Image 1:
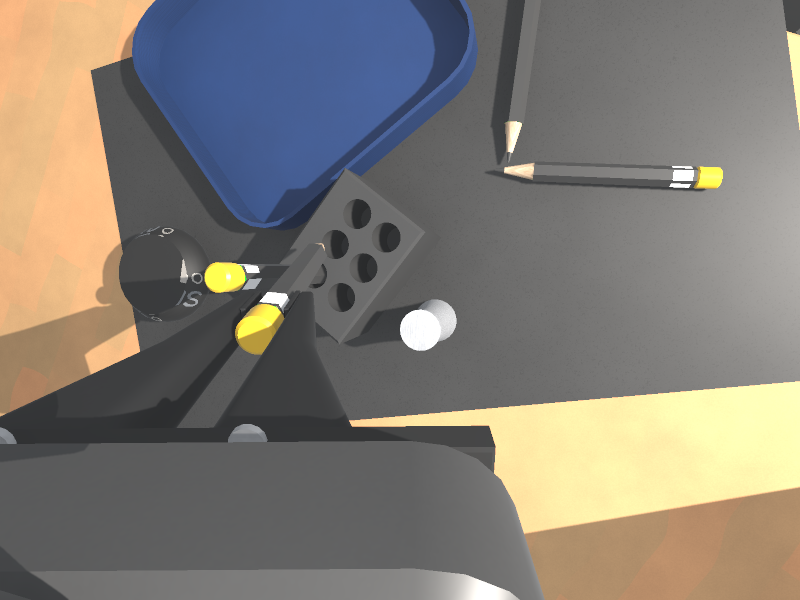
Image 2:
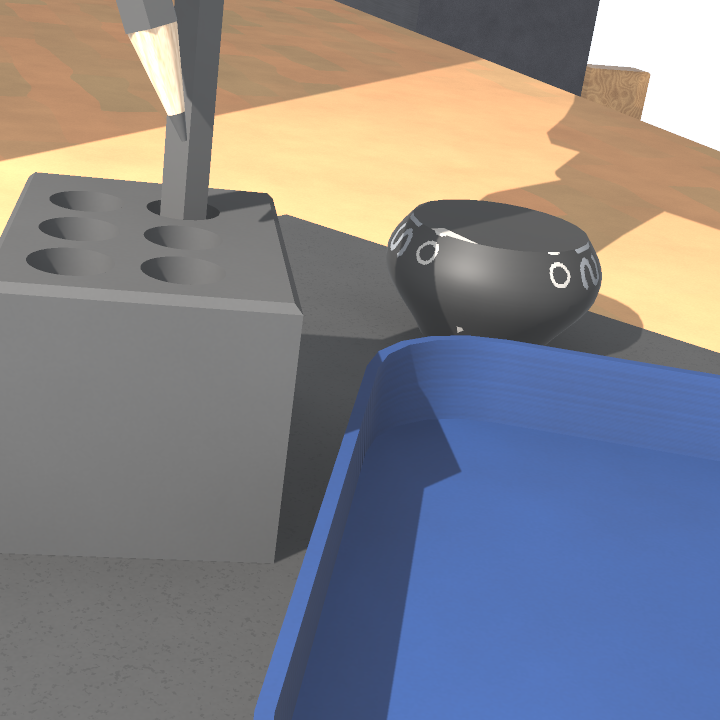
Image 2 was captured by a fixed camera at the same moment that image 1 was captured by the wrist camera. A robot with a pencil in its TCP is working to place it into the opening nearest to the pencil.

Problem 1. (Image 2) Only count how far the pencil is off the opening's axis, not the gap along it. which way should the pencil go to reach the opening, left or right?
right
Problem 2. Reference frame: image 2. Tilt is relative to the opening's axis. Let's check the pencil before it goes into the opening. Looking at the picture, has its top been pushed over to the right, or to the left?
Left
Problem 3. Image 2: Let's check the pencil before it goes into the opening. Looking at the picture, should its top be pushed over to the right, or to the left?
Right
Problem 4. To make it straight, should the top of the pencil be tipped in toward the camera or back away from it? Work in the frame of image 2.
It should be tipped 3 degrees in toward the camera.
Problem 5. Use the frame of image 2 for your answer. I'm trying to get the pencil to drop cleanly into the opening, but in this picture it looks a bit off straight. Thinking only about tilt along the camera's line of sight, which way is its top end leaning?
Away from the camera
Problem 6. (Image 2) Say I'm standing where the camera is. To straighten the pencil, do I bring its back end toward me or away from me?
Toward
